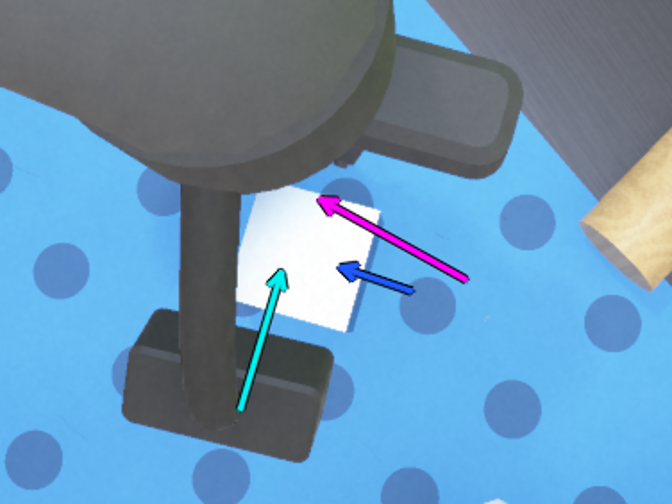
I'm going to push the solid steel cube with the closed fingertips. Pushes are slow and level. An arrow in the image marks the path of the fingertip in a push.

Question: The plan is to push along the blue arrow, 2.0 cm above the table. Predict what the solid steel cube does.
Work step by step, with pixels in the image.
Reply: The push goes from (411, 291) to (341, 267).
In the image, it goes mostly left.
The center of mass is at (308, 258).
The push's line passes through the center of mass.
Pushing left, through the center of mass, slides it with almost no turn.
Answer: It slides along with almost no turn.
